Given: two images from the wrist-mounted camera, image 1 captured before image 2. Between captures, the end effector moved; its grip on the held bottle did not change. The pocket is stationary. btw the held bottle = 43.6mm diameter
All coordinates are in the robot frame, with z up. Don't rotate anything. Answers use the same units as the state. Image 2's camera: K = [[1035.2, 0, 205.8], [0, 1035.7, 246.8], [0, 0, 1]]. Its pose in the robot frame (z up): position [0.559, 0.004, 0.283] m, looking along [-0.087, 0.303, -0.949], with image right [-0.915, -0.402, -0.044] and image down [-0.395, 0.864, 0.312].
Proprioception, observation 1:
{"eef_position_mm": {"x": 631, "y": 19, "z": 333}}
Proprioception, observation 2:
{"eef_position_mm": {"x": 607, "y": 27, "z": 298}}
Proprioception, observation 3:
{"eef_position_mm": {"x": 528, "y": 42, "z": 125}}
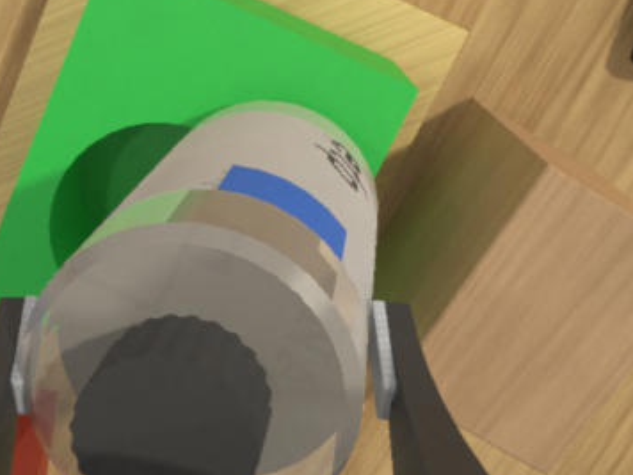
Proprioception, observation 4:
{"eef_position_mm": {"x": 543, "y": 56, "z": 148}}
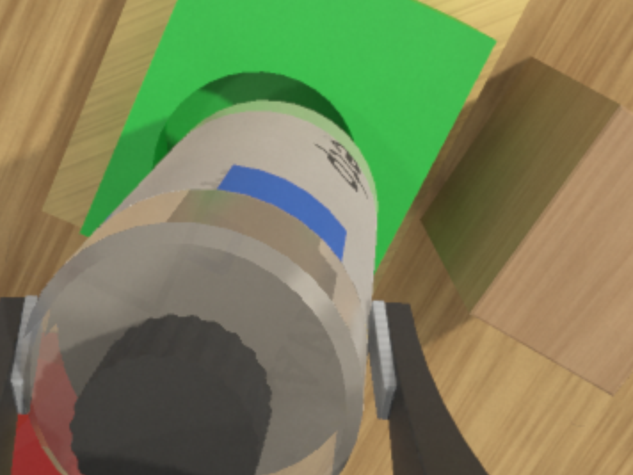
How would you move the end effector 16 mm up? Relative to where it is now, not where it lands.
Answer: {"x": 0, "y": 0, "z": 16}
